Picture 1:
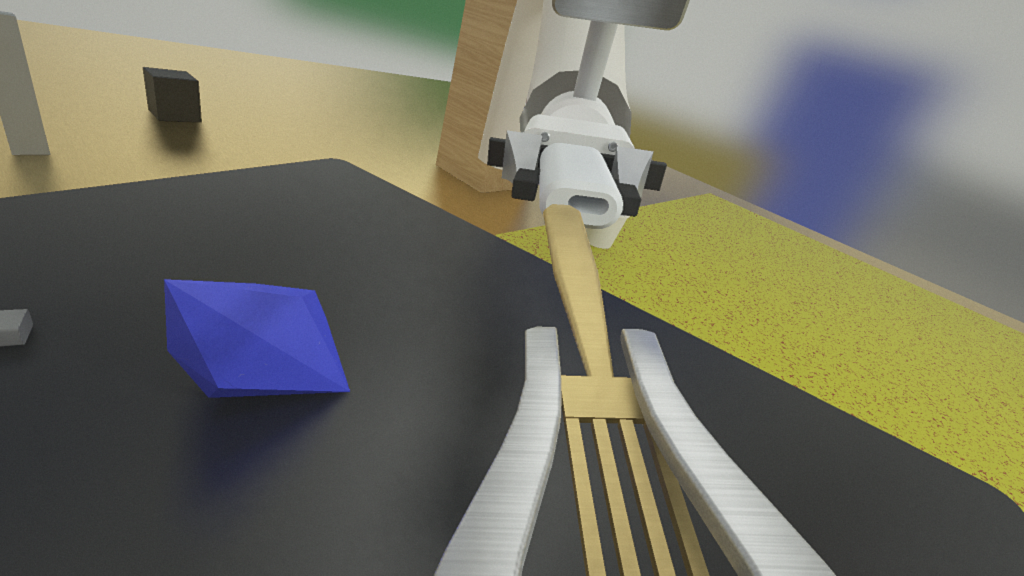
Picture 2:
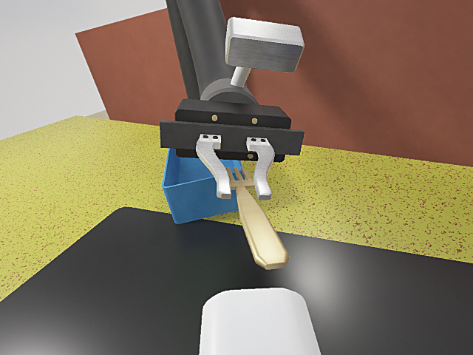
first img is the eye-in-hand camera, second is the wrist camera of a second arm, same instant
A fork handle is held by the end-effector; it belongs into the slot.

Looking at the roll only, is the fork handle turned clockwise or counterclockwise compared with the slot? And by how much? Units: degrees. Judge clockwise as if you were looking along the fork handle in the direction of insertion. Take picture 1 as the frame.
Counterclockwise, 0.9 deg

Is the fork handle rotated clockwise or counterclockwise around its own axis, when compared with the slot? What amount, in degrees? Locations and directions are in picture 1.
Counterclockwise, 0.9 deg

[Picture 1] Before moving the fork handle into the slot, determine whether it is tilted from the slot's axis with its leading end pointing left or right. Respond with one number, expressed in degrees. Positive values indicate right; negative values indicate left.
-2.9

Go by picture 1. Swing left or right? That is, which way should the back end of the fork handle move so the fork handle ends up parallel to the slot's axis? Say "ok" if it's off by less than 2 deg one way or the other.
Left

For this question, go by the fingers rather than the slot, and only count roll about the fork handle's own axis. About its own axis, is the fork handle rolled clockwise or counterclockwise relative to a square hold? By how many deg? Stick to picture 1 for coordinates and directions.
Clockwise, 5.2 deg

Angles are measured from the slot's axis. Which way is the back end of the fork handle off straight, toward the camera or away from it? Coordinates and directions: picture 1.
Away from the camera, by 11.6°.

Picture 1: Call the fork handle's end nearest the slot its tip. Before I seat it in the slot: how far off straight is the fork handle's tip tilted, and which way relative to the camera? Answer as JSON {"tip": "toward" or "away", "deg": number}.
{"tip": "toward", "deg": 11.6}

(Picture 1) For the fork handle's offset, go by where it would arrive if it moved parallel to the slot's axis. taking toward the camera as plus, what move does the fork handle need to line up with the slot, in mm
-5 mm
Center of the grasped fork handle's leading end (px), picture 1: x=560, y=207
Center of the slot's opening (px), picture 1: x=588, y=205
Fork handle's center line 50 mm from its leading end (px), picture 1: x=584, y=308
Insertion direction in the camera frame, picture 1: [0.06, -0.49, 0.87]
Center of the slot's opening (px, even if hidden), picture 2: x=246, y=300
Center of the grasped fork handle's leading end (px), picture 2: x=275, y=265
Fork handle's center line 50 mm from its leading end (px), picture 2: x=247, y=203
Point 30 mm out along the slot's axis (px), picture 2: x=240, y=233
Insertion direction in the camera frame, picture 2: [0.06, 0.49, -0.87]
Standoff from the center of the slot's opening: 11 mm
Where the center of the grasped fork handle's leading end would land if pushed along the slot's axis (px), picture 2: x=282, y=295
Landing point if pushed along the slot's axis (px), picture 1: x=559, y=196

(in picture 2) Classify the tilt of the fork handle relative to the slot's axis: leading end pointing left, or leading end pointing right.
Right
